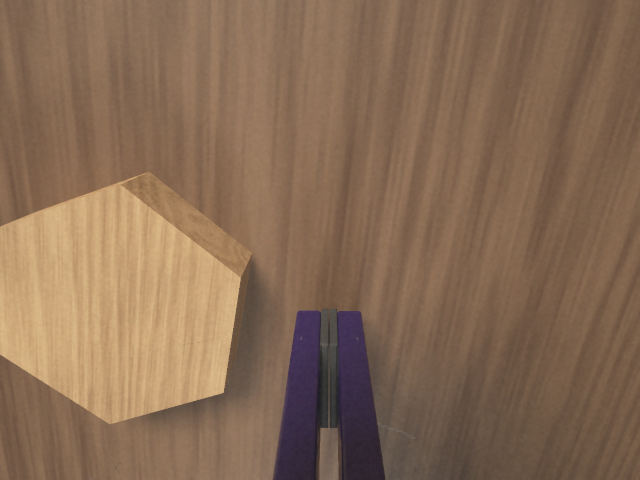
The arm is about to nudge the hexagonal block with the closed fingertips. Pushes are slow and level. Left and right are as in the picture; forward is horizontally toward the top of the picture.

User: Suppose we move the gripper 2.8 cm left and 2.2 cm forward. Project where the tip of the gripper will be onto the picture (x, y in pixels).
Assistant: (210, 263)

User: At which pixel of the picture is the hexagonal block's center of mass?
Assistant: (128, 301)

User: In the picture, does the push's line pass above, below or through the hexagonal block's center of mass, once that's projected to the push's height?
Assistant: Above it

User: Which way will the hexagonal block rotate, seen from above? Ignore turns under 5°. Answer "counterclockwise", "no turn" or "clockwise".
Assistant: counterclockwise
